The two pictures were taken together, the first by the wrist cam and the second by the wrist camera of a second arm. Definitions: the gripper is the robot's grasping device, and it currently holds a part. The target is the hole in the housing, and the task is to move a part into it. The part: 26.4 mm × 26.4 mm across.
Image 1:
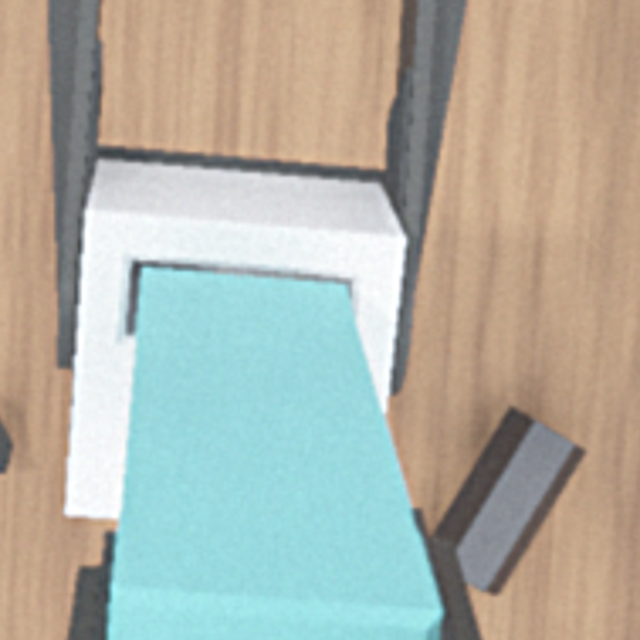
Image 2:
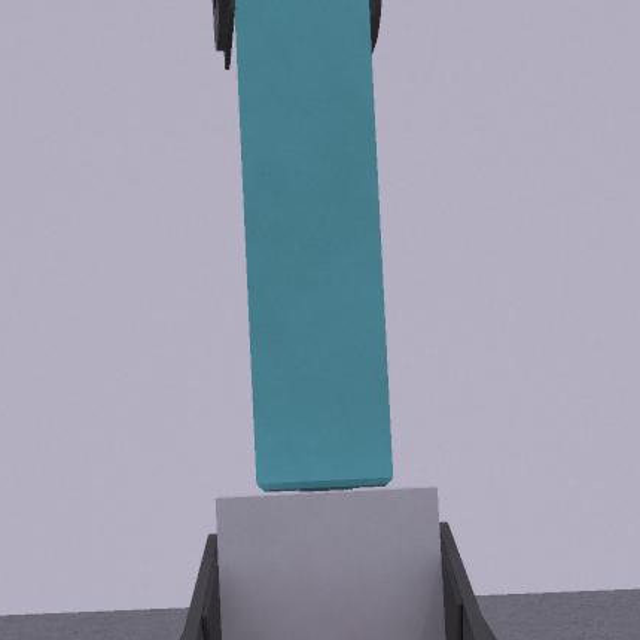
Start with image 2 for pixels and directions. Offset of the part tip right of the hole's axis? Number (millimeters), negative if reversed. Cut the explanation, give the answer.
0
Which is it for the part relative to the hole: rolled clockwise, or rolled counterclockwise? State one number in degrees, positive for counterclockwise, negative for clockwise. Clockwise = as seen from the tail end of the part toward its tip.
0.0
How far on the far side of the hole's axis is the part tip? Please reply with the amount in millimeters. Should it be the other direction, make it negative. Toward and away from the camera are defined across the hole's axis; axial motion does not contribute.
-1
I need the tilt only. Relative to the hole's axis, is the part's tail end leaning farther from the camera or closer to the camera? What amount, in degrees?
0.0°
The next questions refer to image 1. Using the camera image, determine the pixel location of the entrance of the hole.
(232, 378)
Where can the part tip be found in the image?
(235, 372)
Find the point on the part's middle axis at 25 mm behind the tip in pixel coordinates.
(239, 425)
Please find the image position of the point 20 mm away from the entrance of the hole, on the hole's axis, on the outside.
(235, 420)
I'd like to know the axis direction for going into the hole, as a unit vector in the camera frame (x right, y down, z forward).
[-0.04, -0.32, 0.95]
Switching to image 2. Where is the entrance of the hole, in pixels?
(326, 498)
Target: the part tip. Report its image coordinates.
(325, 492)
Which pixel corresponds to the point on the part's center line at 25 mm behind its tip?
(319, 371)
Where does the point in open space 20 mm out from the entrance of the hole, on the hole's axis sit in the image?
(322, 402)
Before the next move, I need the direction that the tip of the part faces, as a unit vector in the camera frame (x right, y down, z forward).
[0.05, 1.00, -0.03]
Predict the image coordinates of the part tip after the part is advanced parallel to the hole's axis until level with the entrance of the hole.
(325, 498)
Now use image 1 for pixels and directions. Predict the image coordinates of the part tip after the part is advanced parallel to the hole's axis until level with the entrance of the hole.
(235, 369)
